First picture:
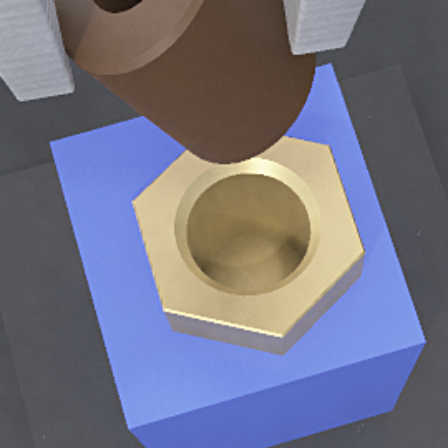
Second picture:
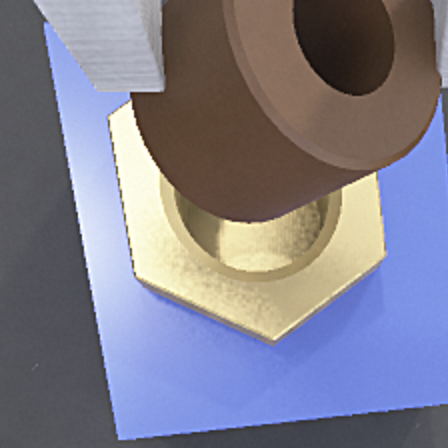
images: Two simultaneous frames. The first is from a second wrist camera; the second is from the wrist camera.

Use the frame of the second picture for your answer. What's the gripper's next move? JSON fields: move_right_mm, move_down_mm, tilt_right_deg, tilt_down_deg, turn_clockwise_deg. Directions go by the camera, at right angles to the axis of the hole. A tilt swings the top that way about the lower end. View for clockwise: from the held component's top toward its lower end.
{"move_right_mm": 1.5, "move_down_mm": -1.2, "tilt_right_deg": -26, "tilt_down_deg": 2, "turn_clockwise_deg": 0}
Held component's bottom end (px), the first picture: (239, 78)
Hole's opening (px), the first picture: (247, 225)
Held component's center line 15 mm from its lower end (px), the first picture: (178, 15)
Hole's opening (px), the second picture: (252, 188)
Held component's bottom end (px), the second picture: (233, 113)
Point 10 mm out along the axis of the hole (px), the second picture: (250, 170)
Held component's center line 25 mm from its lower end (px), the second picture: (344, 31)
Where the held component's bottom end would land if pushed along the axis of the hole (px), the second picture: (242, 195)
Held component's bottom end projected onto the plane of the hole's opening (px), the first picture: (254, 218)
